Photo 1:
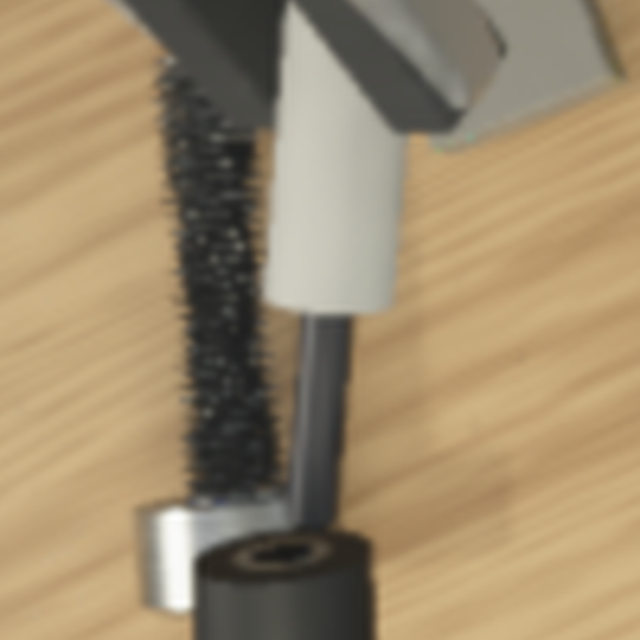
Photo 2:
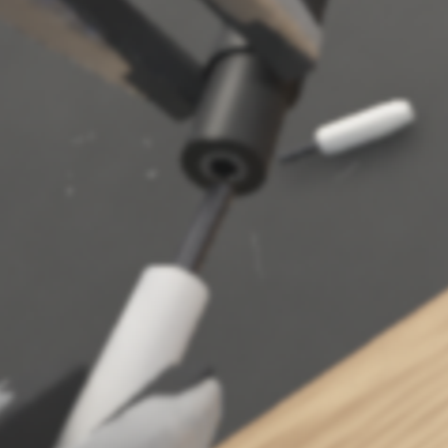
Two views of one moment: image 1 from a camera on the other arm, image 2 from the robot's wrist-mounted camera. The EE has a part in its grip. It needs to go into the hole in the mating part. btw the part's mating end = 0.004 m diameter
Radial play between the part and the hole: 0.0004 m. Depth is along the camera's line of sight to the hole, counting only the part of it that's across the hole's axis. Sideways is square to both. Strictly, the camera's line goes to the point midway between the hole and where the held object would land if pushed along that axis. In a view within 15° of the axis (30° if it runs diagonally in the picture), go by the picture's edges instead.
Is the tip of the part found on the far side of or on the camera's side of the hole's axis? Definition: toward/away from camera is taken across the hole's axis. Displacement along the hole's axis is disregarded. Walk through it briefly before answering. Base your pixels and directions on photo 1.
Photo 1: leading end at (311, 525), hole at (282, 554)
Photo 2: leading end at (223, 187), hole at (223, 167)
Let g be the gap along the axis, d the offset away from photo 1's camera, and s the offset to the right in photo 1
s ≈ 2.2 mm
In photo 1 it looks 2.0 mm out along the axis: 0.95 g + 0.3 d = 2.0
In photo 2 it looks 1.0 mm across the axis (right is positive): 0.94 d - 0.35 s = 1.0
Solving: g = 1.5 mm, d = 1.9 mm
Answer: Far side

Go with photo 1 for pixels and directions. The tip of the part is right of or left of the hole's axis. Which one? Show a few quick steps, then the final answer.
Leading end at (311, 525), hole at (282, 554)
Gap along the axis ≈ 1.5 mm
Pushed straight in, it lands at (312, 543)
Its miss has a component of 30.2 px right
Scale that way ≈ 13.86 px/mm
Offset = 30.2 / 13.86 = 2.2 mm
Answer: Right

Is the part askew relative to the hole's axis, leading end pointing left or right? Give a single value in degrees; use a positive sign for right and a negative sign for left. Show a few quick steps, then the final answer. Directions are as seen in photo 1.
Leading end at (311, 525)
30 mm back along its center line: (343, 142)
If it were straight, that would be at (289, 137)
The difference has a component of 52.5 px right
At about 14.16 px/mm, that's 52.5 / 14.16 = 3.7 mm
Its tail end leans asin(3.7 / 30) = 7° that way, so its leading end points left
Answer: -7

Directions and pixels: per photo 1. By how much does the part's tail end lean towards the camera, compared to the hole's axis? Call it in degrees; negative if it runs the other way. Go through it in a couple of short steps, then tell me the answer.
If it were straight, the part would be seen about 73° from end-on
It's seen about 70° from end-on
Its tail end leans 73 - 70 = 3° towards the camera, so its leading end points away from the camera
Answer: +3
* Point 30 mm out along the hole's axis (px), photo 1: (259, 161)
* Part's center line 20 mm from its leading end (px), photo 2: (170, 298)
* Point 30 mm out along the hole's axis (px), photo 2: (165, 337)
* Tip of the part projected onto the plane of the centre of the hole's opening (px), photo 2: (226, 180)

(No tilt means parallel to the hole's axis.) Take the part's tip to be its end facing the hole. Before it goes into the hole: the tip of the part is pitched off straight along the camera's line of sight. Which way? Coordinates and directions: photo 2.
Toward the lens

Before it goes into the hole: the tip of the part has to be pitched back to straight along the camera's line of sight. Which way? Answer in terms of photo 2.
Away from the lens
